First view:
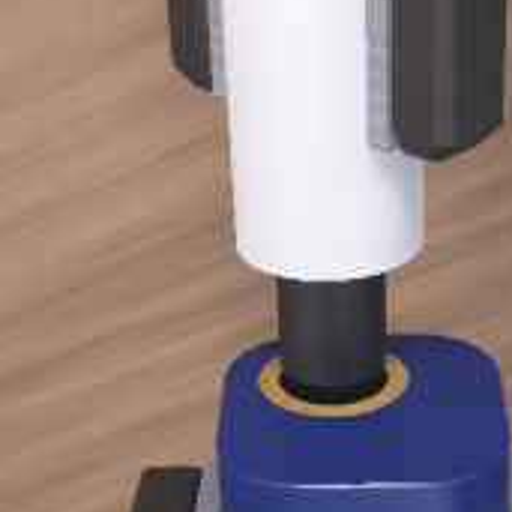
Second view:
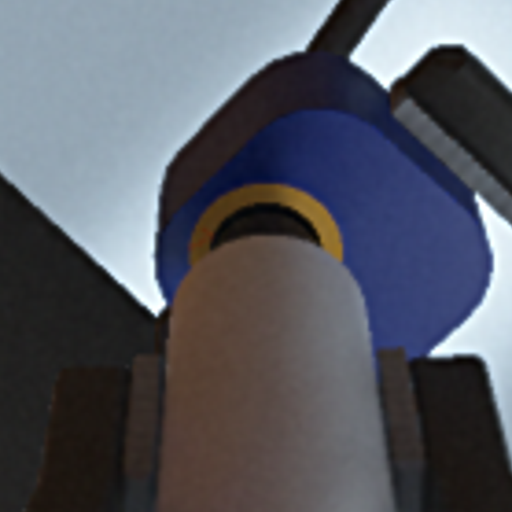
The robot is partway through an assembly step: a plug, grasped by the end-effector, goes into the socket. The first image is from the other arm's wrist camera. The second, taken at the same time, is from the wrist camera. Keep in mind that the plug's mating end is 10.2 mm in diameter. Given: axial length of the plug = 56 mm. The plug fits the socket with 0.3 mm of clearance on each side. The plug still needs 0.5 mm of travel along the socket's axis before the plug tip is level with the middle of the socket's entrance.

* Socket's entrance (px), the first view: (333, 378)
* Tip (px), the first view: (333, 373)
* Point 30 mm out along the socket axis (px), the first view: (325, 75)
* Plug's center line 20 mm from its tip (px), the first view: (327, 178)
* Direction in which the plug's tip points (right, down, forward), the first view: [0.05, 0.87, 0.50]
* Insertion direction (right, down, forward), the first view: [0.05, 0.87, 0.50]
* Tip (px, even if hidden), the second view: (265, 256)
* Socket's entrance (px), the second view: (265, 254)
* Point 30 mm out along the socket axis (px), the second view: (271, 413)
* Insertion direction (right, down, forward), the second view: [0.03, -0.43, 0.90]
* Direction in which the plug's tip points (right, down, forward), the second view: [0.03, -0.43, 0.90]
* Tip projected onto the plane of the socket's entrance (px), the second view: (265, 254)
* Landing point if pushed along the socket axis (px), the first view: (333, 378)

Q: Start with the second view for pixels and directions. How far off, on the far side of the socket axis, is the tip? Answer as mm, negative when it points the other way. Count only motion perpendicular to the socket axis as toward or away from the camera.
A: 0
